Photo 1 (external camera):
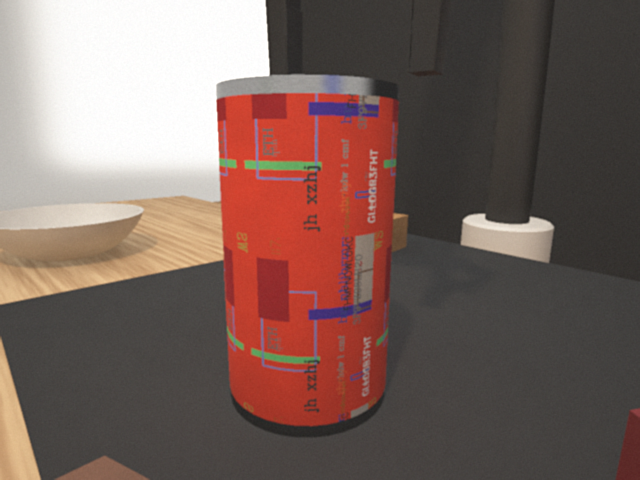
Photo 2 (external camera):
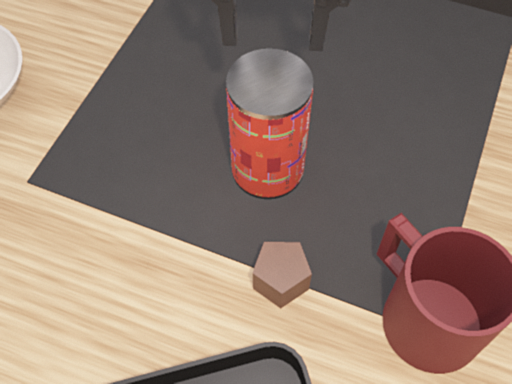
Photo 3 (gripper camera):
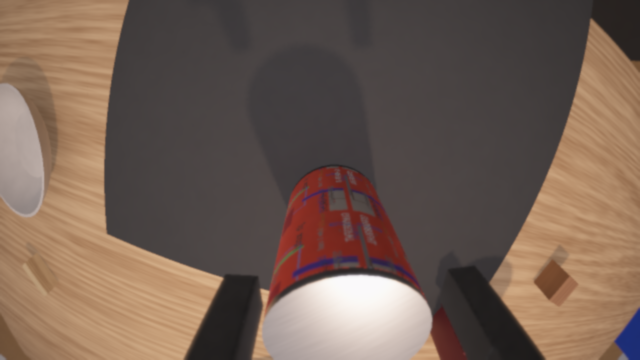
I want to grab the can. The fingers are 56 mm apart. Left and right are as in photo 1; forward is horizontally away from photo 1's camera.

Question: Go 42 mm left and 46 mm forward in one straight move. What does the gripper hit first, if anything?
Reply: Nothing
